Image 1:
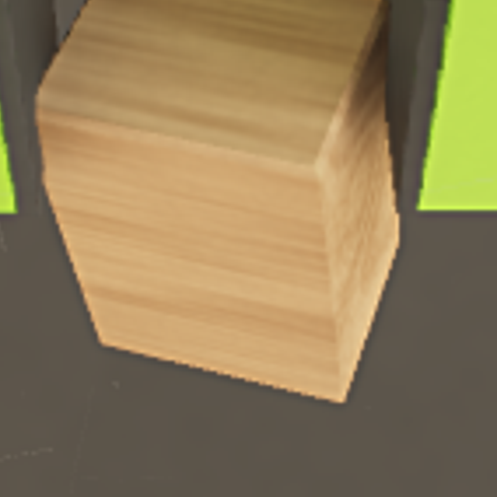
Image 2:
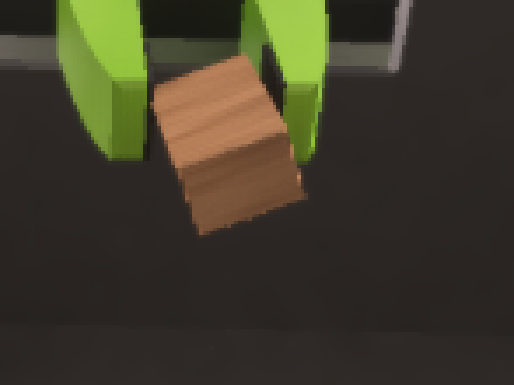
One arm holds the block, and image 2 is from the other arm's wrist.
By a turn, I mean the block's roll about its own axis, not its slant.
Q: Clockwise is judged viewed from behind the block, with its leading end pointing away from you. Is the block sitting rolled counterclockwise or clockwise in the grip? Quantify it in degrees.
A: clockwise, 20.2°

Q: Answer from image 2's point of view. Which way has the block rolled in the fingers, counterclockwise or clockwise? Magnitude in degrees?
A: counterclockwise, 20.2°
